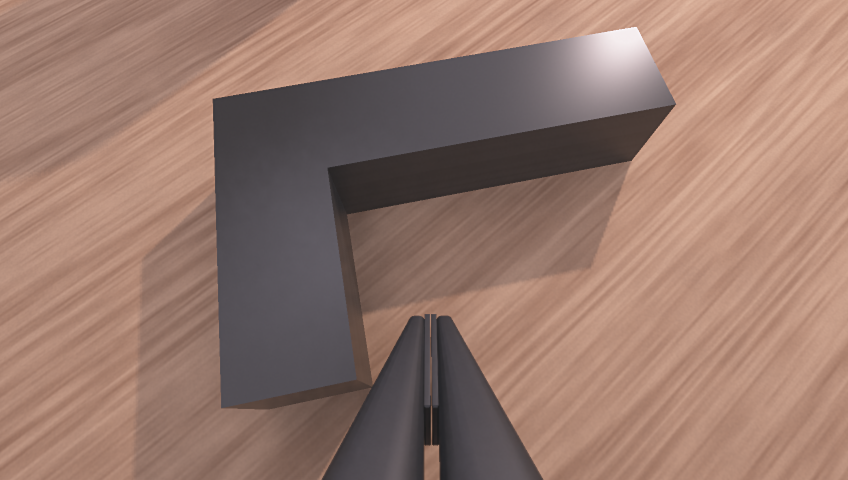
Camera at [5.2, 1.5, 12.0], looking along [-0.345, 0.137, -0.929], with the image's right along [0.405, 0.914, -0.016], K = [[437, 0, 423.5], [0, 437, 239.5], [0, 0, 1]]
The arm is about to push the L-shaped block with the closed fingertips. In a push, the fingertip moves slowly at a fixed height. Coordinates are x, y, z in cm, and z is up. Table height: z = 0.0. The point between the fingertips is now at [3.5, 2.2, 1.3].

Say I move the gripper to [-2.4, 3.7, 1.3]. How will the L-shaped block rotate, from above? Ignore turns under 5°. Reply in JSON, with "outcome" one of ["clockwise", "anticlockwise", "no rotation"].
{"outcome": "no rotation"}
